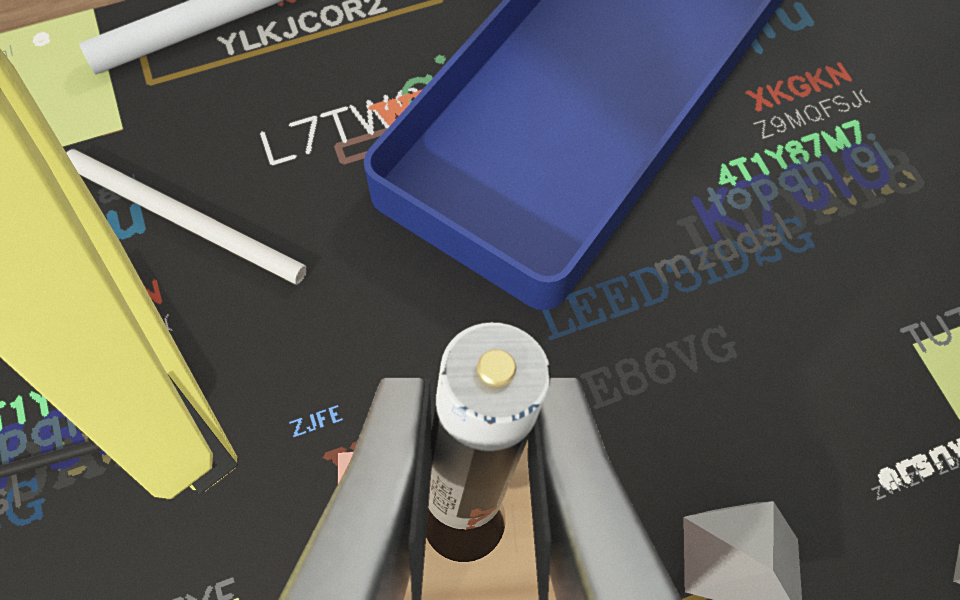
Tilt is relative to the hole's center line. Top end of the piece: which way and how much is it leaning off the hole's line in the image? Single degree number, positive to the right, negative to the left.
6°

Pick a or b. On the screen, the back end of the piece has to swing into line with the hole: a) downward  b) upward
a

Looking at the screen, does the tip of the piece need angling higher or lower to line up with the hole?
Higher

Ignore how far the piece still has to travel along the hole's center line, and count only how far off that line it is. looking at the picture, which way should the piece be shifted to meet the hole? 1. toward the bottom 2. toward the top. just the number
1

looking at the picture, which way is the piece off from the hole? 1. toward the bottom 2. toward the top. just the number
2
